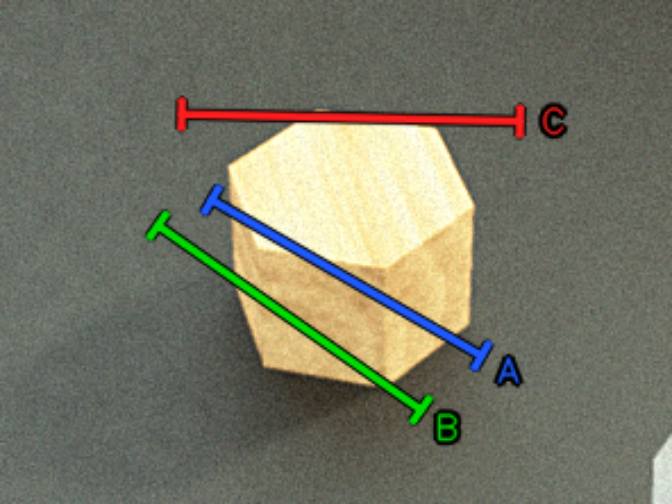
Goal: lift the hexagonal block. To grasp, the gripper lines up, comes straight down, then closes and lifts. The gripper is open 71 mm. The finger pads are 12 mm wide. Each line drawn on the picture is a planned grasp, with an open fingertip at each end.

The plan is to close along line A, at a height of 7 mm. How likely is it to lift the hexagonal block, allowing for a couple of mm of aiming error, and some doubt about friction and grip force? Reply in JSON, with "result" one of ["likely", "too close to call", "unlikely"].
{"result": "likely"}
